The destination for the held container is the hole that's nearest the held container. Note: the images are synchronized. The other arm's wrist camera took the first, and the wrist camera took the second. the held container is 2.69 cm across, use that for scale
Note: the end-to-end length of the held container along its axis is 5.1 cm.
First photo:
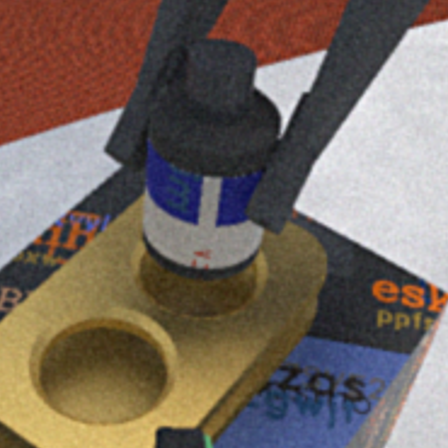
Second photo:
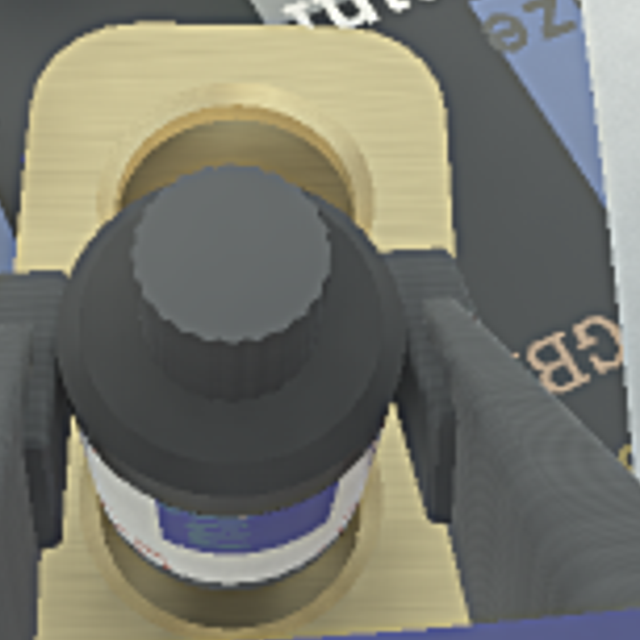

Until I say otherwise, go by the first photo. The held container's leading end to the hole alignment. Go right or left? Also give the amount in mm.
right, 0.3 mm
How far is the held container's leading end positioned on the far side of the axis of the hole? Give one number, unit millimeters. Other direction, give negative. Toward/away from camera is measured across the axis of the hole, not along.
-0.6
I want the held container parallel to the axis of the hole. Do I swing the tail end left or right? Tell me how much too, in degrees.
left, 1°
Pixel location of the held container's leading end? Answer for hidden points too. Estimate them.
[200, 244]
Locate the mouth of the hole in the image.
[199, 266]
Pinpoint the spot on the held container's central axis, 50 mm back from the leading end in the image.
[222, 60]
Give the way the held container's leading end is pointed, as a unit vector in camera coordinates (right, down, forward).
[-0.01, 0.61, 0.79]
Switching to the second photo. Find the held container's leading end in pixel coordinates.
[229, 464]
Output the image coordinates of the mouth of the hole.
[230, 495]
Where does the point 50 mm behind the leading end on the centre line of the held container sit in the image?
[231, 257]
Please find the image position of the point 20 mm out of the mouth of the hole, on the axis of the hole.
[230, 431]
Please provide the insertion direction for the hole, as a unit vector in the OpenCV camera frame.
[-0.03, 0.40, 0.92]
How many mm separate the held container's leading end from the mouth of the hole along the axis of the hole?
8.1 mm
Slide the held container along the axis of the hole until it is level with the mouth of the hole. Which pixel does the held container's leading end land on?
[230, 488]
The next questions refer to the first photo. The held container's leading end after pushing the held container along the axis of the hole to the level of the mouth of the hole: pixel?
[198, 267]
